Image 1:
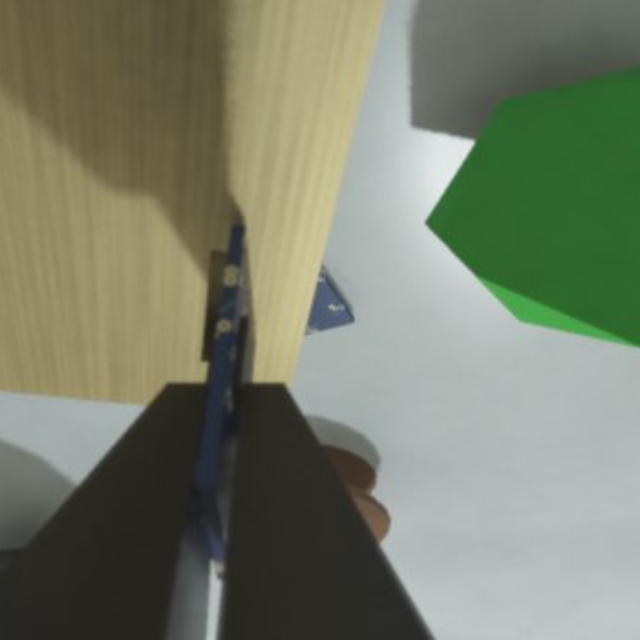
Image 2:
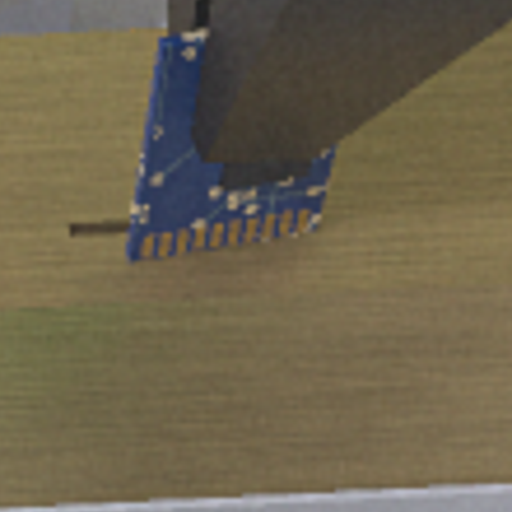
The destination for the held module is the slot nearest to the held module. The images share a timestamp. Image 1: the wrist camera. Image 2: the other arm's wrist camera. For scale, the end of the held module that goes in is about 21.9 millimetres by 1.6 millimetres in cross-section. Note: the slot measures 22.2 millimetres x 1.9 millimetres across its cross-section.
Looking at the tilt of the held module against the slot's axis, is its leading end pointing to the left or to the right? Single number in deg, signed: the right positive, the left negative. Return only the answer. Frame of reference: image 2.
1
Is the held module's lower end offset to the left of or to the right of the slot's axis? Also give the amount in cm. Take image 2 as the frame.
0.6 cm right
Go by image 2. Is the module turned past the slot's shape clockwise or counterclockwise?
counterclockwise
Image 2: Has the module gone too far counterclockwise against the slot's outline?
Yes
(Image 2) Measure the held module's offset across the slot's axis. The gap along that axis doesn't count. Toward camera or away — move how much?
2 mm away from the camera.
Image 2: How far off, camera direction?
2 mm too close to the camera.
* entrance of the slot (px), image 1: [212, 311]
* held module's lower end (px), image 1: [245, 287]
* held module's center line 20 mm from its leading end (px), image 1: [227, 437]
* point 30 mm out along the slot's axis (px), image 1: [187, 542]
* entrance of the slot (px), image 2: [167, 225]
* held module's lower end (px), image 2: [220, 243]
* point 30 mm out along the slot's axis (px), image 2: [208, 21]
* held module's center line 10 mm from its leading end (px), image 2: [233, 177]
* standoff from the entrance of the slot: 0.0 cm
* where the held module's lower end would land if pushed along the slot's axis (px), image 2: [220, 244]
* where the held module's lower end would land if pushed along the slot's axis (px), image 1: [245, 286]
